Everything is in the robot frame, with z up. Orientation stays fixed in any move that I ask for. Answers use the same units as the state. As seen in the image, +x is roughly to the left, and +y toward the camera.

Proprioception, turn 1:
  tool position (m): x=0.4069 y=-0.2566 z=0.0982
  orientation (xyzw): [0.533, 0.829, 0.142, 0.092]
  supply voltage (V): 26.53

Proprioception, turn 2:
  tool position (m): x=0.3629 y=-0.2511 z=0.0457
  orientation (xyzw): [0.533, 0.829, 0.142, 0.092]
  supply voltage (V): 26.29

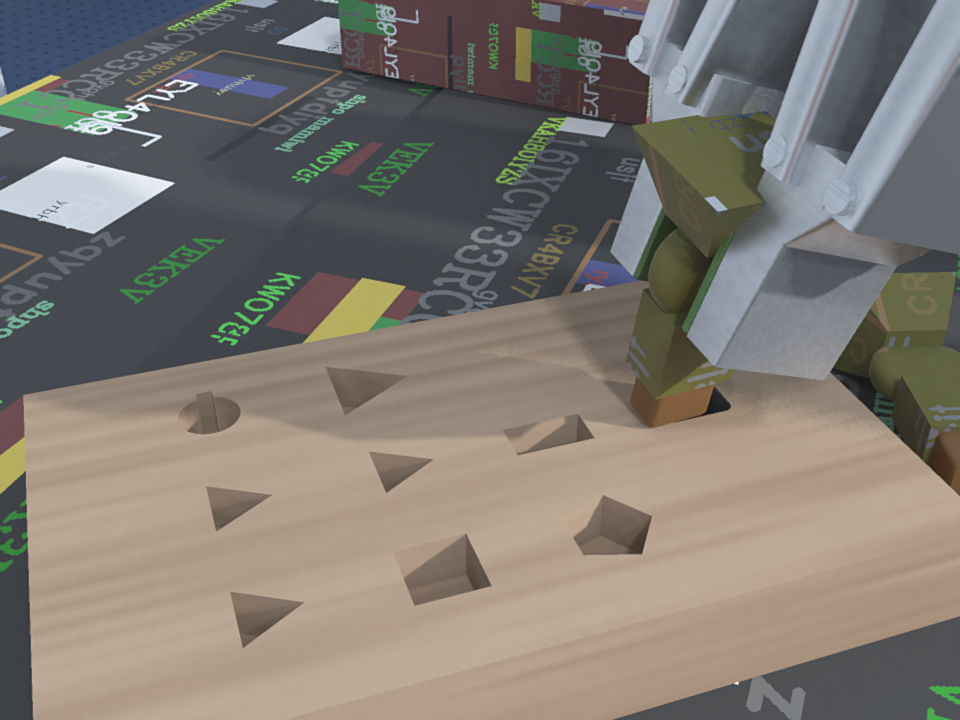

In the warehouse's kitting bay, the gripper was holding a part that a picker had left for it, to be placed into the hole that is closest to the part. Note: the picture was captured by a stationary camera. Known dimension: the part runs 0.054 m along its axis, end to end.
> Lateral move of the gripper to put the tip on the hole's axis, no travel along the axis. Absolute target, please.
x=0.3586 y=-0.2541 z=0.0457

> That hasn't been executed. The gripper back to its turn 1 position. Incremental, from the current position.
x=0.0440 y=-0.0055 z=0.0525
